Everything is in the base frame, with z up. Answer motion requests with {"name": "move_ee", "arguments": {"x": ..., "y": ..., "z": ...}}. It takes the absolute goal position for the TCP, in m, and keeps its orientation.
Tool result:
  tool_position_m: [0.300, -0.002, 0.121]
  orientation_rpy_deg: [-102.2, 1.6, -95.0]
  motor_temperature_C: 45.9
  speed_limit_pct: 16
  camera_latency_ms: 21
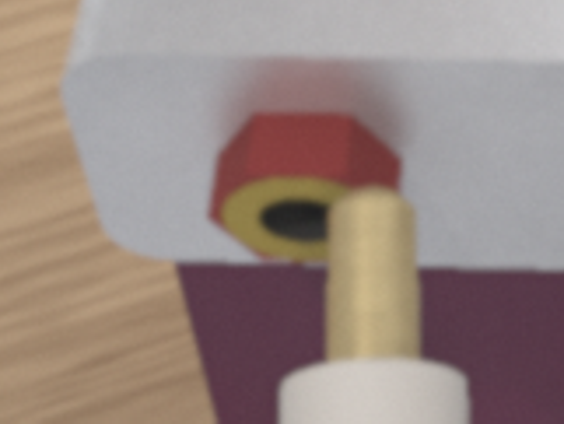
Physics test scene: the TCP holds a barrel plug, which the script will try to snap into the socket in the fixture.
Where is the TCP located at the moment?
[0.300, -0.002, 0.121]
